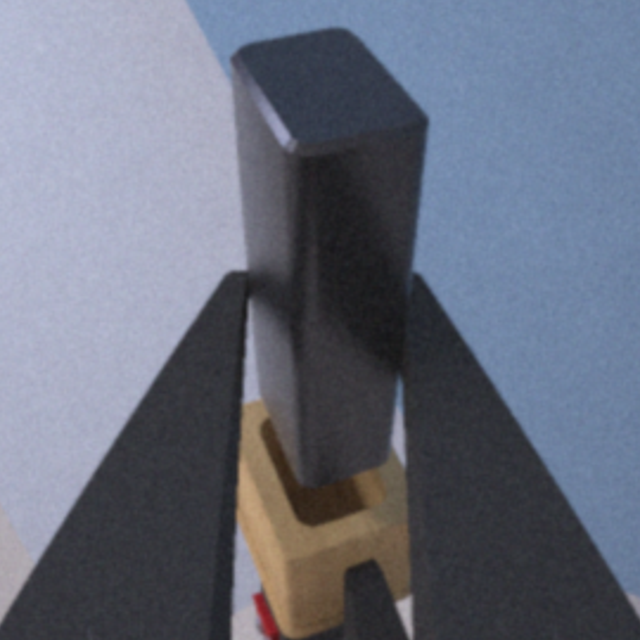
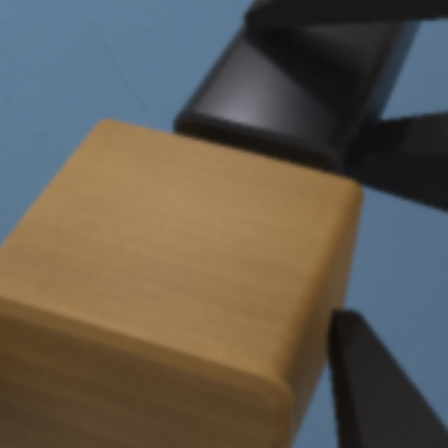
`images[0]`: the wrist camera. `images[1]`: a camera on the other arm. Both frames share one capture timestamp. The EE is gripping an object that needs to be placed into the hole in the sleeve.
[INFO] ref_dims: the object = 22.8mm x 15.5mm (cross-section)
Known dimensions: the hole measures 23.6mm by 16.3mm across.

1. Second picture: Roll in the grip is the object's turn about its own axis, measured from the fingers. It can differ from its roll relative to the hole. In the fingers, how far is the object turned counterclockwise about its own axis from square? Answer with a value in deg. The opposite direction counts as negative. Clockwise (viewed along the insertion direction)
22
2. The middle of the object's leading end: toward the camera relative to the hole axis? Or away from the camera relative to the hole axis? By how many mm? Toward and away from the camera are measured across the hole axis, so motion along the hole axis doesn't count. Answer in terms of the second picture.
Away, 0.1 mm
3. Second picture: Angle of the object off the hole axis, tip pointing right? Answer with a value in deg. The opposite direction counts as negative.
0
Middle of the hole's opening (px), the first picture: (321, 459)
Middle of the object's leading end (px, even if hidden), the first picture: (322, 422)
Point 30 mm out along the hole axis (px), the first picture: (323, 348)
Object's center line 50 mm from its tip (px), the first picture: (323, 174)
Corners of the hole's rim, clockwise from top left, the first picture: (254, 420), (339, 394), (393, 500), (301, 532)
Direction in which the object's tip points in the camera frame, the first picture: [-0.01, 0.63, 0.78]
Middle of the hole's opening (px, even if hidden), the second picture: (223, 230)
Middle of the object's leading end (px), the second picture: (252, 179)
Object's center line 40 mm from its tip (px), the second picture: (331, 37)
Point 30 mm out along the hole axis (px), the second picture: (294, 104)
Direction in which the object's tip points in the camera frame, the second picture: [-0.38, 0.70, -0.60]
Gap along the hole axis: 11.1 mm
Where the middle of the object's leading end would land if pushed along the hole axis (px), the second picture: (222, 230)
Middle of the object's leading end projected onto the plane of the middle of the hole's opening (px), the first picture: (322, 459)
